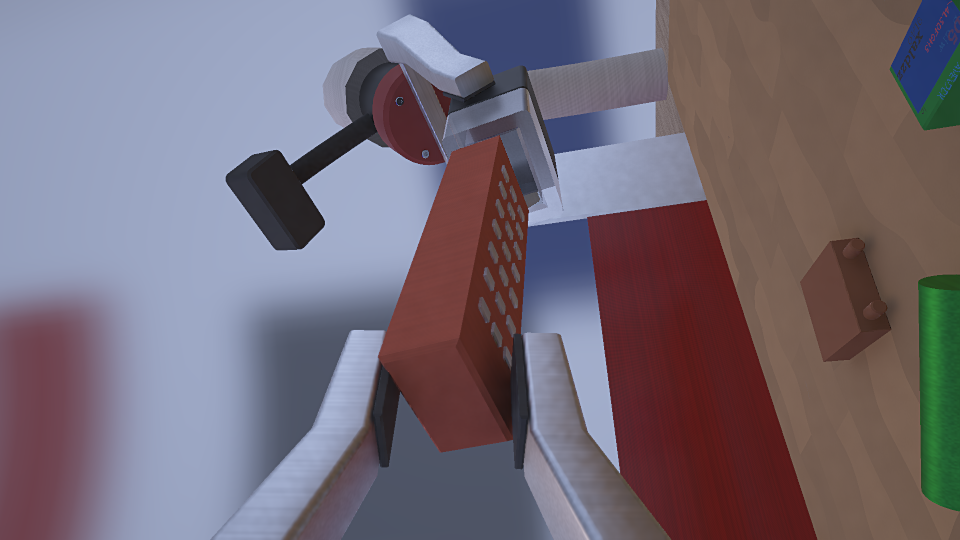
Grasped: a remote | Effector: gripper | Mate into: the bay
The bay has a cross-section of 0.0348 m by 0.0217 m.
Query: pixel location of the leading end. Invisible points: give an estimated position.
(491, 180)
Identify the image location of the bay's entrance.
(504, 178)
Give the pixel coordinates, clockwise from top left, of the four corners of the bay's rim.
(464, 149), (516, 131), (543, 205), (494, 219)
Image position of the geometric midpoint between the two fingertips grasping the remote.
(455, 358)
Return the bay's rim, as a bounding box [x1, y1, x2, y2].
[464, 131, 543, 219]
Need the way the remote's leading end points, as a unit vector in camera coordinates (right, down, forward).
[0.10, -0.57, 0.81]
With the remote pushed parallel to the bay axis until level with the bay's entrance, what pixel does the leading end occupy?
(492, 156)
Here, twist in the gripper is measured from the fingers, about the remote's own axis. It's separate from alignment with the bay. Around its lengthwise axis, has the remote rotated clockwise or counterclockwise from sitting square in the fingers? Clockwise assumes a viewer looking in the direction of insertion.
Counterclockwise
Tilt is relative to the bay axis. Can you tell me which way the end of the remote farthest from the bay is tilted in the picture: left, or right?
Left
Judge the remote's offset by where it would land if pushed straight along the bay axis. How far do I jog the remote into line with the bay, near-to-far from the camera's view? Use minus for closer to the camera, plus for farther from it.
+9.8 mm
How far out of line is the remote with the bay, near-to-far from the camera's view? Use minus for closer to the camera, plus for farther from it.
-9.8 mm
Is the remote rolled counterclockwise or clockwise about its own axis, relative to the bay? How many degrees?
Counterclockwise, 1°
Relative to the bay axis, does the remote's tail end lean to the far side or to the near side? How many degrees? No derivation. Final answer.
Near side, 3°
